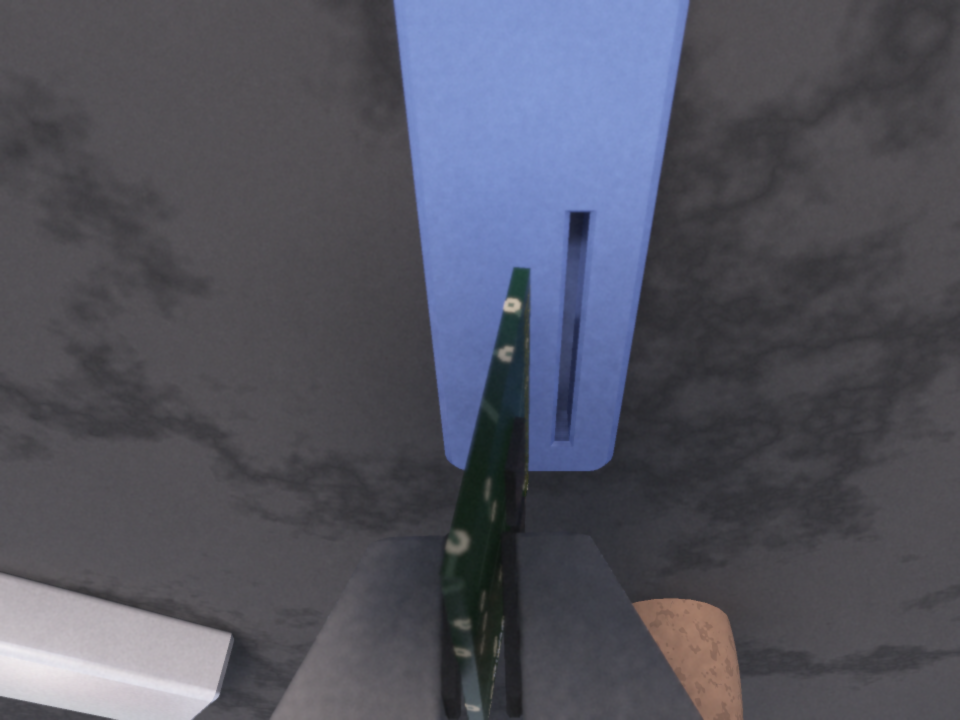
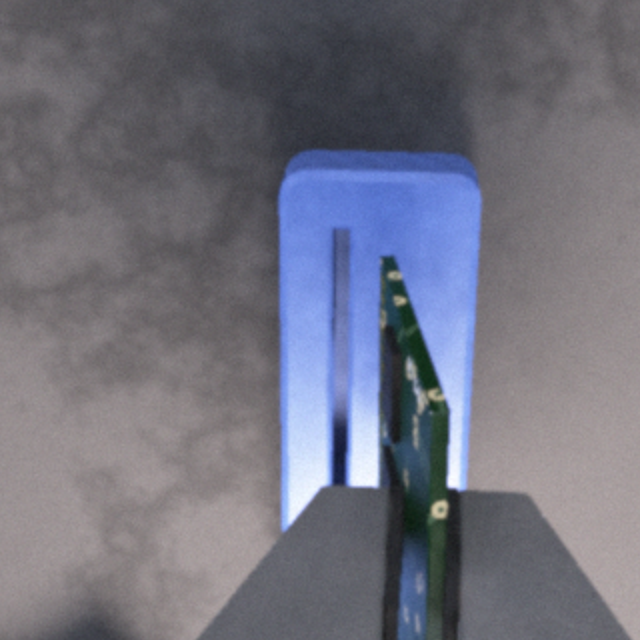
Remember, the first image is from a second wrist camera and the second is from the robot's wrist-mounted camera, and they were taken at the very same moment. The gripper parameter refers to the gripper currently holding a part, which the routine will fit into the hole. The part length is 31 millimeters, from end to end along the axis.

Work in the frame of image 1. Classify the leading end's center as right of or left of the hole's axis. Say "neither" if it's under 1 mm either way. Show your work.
Leading end at (522, 391), hole at (569, 347)
Gap along the axis ≈ 6.6 mm
Pushed straight in, it lands at (521, 349)
Its miss has a component of 48.0 px left
Scale that way ≈ 8.56 px/mm
Offset = 48.0 / 8.56 = 5.6 mm
So: left

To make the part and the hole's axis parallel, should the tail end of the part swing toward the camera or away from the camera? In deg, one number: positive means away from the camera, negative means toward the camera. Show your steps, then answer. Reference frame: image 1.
If it were straight, the part would be seen about 48° from end-on
It's seen about 51° from end-on
Its tail end leans 51 - 48 = 3° away from the camera, so its leading end points toward the camera
So: -3

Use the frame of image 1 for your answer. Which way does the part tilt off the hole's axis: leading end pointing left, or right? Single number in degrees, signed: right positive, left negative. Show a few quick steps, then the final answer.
Leading end at (522, 391)
30 mm back along its center line: (469, 665)
If it were straight, that would be at (527, 665)
The difference has a component of 59.1 px left
At about 12.01 px/mm, that's 59.1 / 12.01 = 4.9 mm
Its tail end leans asin(4.9 / 30) = 9° that way, so its leading end points right
So: 9
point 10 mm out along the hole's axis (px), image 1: (575, 413)
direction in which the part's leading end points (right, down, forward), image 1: [0.19, -0.74, 0.65]
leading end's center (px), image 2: (384, 400)
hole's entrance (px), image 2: (340, 368)
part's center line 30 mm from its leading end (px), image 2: (434, 593)
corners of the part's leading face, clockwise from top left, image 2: (379, 255), (394, 254), (389, 534), (376, 536)
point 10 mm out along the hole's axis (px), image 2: (334, 419)
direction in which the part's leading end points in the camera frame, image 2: [-0.18, -0.25, 0.95]
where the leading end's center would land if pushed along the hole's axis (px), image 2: (386, 368)
